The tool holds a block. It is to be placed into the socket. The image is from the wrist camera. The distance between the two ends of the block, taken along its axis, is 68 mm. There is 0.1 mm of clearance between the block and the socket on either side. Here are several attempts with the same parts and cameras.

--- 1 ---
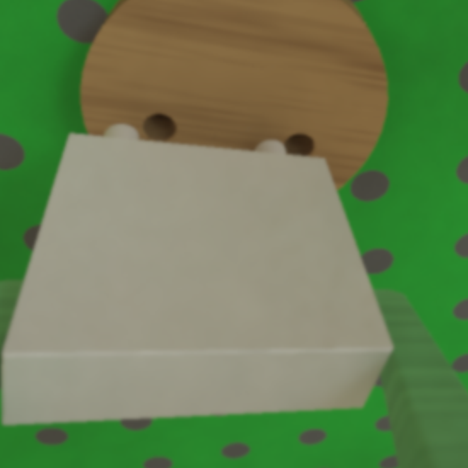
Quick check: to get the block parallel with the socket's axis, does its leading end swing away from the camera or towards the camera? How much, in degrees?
away, 1°

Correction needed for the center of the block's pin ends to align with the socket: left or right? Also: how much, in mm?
right, 8.8 mm

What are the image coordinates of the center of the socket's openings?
(231, 137)

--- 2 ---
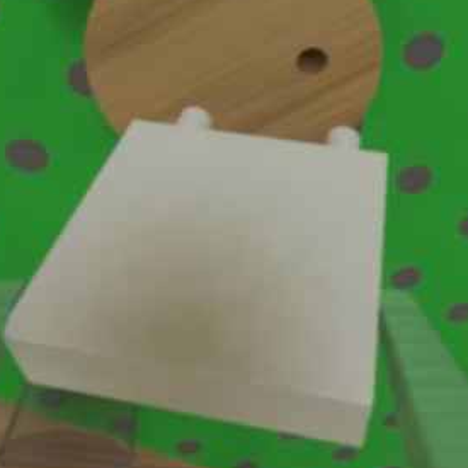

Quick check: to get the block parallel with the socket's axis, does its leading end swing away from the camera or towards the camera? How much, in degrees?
away, 8°

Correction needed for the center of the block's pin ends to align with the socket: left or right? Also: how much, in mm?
left, 4.3 mm

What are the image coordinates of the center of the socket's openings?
(251, 92)

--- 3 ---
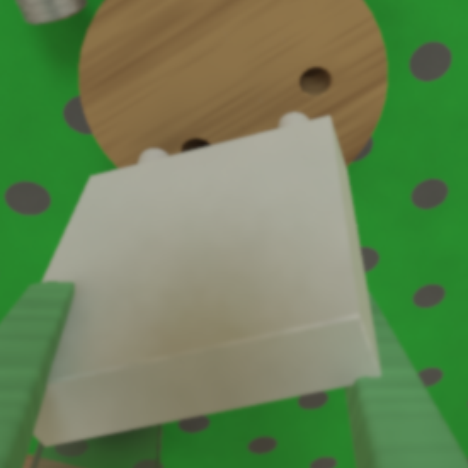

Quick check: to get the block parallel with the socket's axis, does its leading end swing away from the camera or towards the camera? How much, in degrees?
away, 3°

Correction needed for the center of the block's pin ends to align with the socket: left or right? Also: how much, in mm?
right, 8.9 mm

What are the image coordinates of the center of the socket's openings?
(255, 117)

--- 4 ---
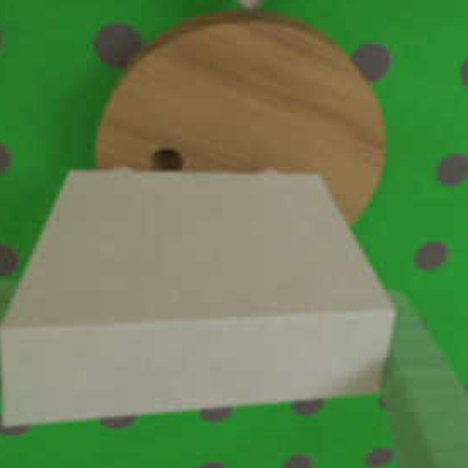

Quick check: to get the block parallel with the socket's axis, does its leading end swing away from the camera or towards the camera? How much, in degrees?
towards, 6°

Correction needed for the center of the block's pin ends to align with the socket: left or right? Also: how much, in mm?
right, 9.5 mm

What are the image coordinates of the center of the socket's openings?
(230, 185)

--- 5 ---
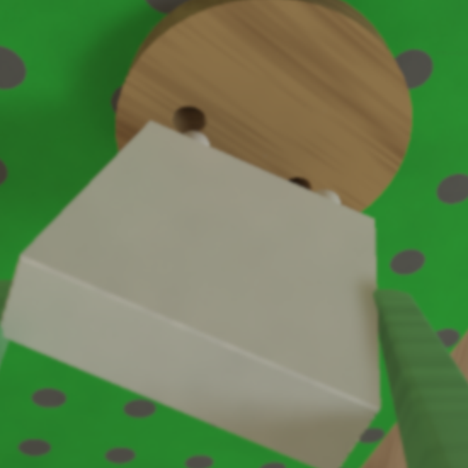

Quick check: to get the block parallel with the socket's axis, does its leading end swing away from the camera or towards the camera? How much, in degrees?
towards, 10°

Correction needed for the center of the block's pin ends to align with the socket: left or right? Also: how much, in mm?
left, 4.0 mm

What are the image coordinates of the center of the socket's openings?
(245, 156)

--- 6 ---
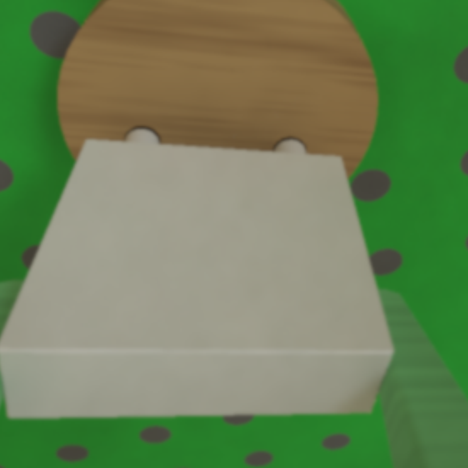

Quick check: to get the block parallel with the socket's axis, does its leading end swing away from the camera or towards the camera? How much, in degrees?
0°

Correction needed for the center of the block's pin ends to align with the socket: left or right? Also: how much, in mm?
0.0 mm

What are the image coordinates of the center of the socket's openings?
(217, 146)
